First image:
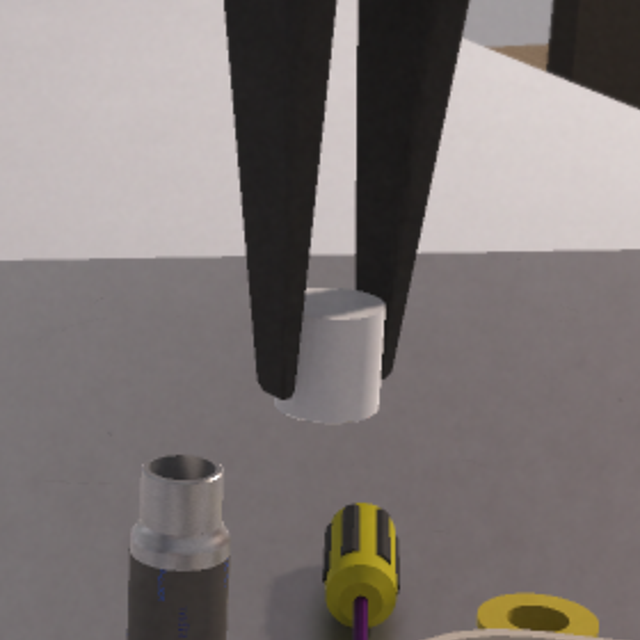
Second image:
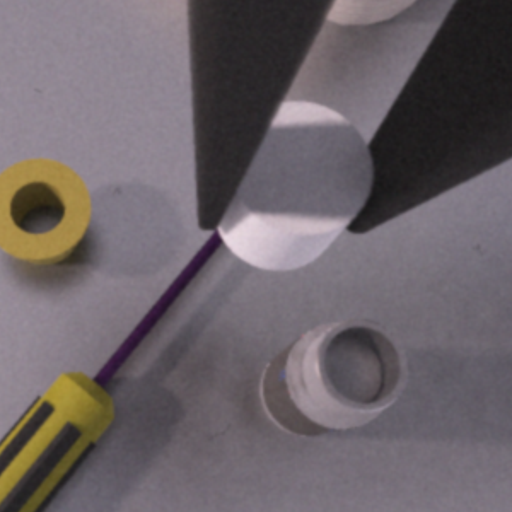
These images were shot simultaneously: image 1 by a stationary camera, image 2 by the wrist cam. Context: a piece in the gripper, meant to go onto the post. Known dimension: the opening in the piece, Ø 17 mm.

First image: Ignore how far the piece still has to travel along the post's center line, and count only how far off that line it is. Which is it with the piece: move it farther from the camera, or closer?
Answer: Move it farther from the camera, 8 mm.
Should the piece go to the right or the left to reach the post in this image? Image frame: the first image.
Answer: The left
